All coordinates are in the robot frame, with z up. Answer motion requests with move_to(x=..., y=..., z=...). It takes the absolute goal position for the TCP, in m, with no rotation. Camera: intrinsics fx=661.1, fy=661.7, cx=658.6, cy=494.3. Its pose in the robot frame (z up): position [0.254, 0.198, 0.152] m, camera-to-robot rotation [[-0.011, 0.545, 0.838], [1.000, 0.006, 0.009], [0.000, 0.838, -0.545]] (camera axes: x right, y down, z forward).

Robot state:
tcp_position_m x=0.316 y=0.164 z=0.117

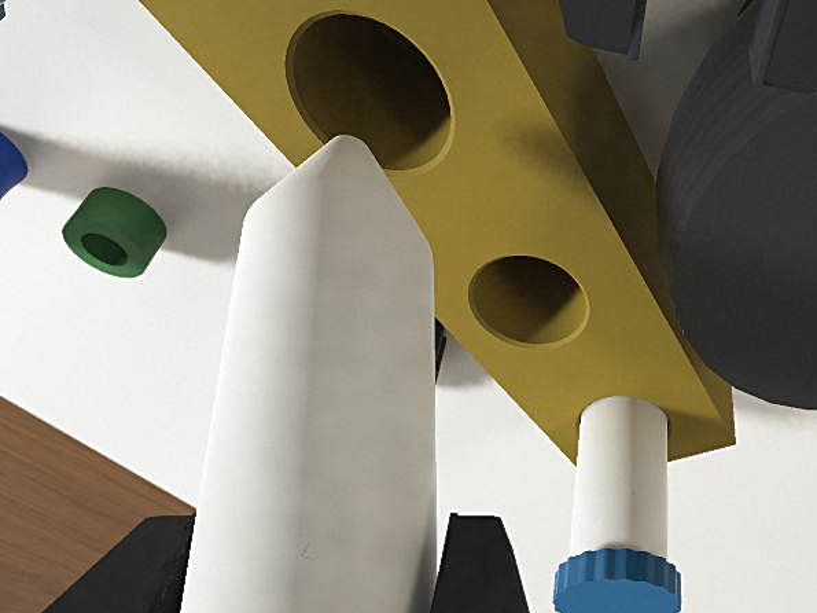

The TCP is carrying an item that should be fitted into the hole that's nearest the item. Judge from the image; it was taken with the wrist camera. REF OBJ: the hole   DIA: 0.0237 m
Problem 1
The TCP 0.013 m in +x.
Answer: move_to(x=0.329, y=0.164, z=0.117)
